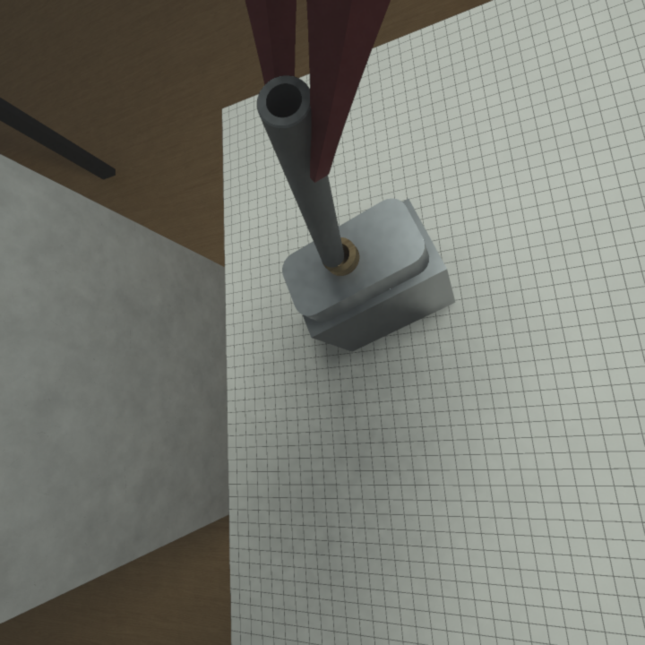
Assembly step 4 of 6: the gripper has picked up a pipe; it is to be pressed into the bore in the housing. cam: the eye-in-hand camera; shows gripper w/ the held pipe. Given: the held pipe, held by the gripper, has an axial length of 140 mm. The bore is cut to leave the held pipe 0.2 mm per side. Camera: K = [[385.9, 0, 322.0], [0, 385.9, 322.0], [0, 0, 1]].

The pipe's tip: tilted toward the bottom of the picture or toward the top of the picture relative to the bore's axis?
Up

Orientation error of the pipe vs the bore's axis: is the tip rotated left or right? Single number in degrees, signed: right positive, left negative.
-15

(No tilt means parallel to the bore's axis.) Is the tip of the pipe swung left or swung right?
It's swung left.

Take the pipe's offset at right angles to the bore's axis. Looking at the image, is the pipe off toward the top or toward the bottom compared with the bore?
It's off toward the bottom of the image.

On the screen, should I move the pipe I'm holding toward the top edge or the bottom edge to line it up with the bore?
top
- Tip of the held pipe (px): [332, 255]
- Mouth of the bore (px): [338, 254]
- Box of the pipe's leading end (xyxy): [320, 244, 344, 267]
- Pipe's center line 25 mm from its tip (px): [328, 243]
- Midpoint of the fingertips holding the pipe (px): [302, 160]
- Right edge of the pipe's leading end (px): [344, 255]
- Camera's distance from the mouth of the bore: 24.4 cm
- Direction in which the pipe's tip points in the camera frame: [0.11, 0.11, 0.99]
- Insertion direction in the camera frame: [0.37, 0.17, 0.91]
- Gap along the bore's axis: 0.51 cm
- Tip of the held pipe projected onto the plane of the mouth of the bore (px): [335, 258]
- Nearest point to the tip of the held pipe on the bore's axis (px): [335, 251]
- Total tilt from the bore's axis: 16°
